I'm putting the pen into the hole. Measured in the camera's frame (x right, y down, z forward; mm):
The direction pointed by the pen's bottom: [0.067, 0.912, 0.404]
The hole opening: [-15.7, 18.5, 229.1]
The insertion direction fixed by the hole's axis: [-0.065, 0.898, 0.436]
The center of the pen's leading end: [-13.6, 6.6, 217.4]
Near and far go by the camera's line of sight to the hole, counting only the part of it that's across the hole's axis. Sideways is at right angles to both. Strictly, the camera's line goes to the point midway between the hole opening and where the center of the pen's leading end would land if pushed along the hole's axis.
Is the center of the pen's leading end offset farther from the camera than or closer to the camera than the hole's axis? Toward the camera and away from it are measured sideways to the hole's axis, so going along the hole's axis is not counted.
Closer
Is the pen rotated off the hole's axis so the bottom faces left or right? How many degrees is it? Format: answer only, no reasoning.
8 deg right
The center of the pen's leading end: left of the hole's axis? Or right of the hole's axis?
Right
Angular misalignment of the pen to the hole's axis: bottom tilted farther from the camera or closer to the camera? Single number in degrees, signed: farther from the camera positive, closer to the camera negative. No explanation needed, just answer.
-2
